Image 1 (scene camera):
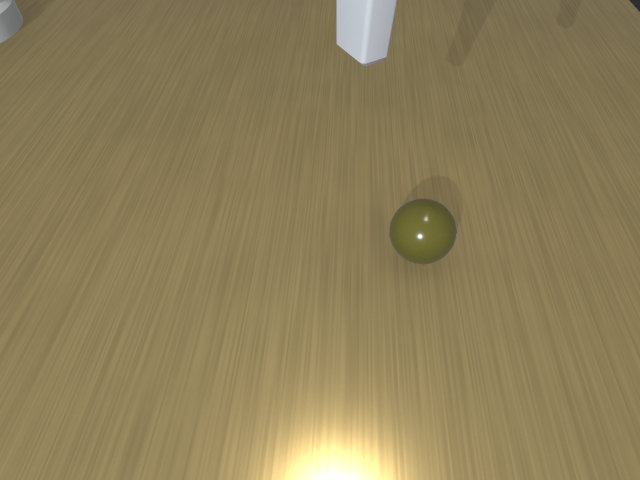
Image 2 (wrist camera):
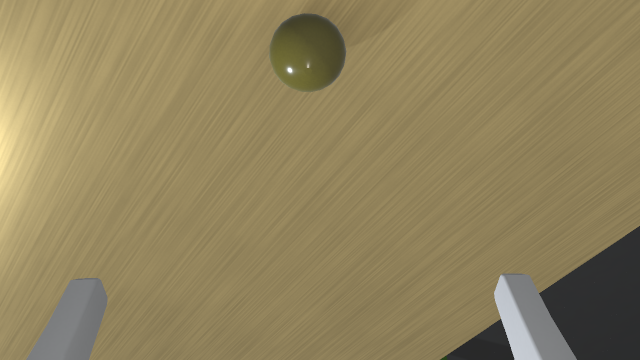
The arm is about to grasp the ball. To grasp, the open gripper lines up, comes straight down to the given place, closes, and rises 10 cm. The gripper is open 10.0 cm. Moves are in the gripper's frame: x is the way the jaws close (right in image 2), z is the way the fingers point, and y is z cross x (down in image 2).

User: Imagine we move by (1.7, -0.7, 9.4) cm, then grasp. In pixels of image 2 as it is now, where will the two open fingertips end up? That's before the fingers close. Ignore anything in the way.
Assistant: (215, 85) and (472, 85)

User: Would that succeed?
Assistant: No
